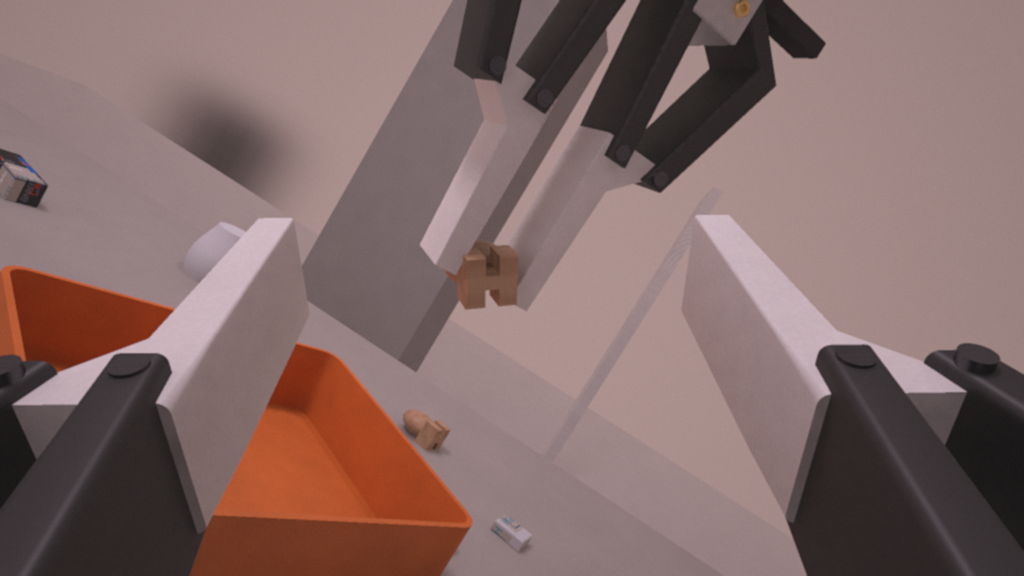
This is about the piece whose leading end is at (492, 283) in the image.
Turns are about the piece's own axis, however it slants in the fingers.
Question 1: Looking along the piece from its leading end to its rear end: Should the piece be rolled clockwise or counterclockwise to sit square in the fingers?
Clockwise
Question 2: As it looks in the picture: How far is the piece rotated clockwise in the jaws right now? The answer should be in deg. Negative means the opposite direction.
-32
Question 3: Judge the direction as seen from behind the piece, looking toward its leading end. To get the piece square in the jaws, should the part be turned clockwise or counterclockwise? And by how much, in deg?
Counterclockwise, 32°
